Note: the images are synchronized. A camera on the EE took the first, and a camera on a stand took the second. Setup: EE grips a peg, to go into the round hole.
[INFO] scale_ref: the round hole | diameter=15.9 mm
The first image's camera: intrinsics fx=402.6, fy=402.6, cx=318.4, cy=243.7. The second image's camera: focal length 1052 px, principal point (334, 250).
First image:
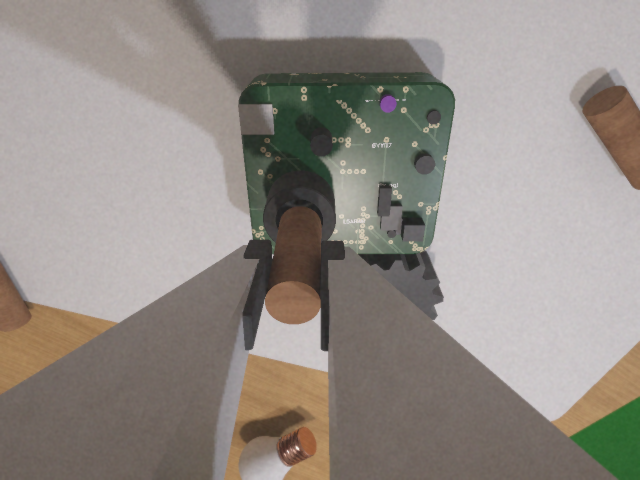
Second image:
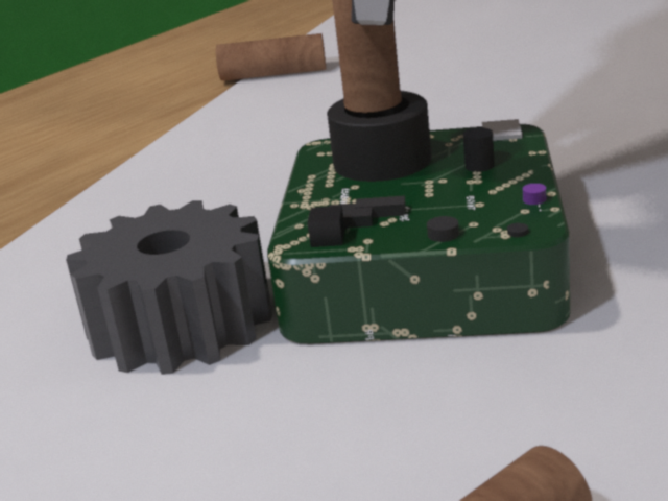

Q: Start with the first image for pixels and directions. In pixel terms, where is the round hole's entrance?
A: (299, 220)
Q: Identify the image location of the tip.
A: (300, 225)
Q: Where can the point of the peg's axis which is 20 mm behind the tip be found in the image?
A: (297, 258)
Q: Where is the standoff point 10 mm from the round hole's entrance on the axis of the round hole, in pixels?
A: (297, 236)
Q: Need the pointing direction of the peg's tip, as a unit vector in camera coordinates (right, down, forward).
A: [0.01, -0.52, 0.85]
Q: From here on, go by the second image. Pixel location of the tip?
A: (372, 101)
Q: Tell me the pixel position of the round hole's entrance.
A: (376, 106)
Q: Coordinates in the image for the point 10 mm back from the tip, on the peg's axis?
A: (368, 61)
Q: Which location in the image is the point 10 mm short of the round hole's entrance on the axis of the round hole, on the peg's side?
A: (372, 66)
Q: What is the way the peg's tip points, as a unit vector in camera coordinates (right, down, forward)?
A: [0.12, 0.88, 0.45]
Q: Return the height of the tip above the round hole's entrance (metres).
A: 0.0014
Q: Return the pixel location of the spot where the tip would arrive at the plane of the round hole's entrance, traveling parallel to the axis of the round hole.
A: (373, 107)
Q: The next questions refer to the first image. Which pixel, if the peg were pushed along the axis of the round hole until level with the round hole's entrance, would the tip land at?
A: (300, 223)
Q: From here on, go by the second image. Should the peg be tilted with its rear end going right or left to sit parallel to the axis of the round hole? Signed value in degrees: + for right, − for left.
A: 0
